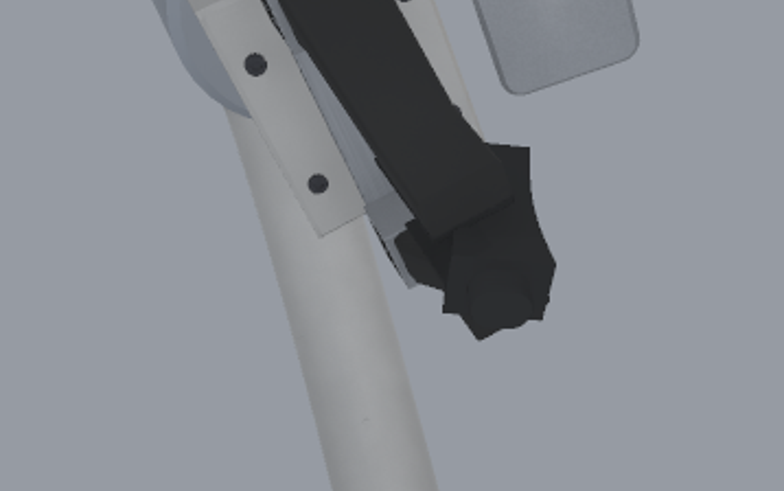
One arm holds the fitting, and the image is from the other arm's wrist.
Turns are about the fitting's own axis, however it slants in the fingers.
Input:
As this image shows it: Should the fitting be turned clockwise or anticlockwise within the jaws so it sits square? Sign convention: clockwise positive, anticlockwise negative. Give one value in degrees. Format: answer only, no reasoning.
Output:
-27
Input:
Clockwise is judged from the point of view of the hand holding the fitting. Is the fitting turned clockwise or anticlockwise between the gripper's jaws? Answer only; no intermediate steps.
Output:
anticlockwise
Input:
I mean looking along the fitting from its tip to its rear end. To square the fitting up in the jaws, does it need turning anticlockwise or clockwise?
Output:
anticlockwise
